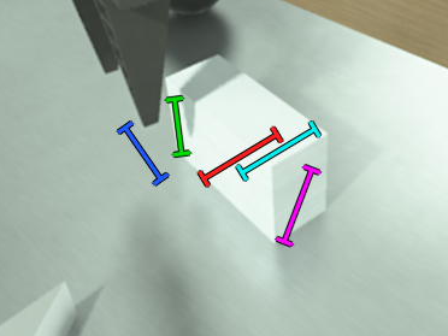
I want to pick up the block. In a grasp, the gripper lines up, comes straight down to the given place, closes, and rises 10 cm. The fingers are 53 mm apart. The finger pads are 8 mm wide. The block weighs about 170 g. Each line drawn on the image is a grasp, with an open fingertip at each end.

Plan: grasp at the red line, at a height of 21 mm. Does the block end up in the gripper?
Yes.
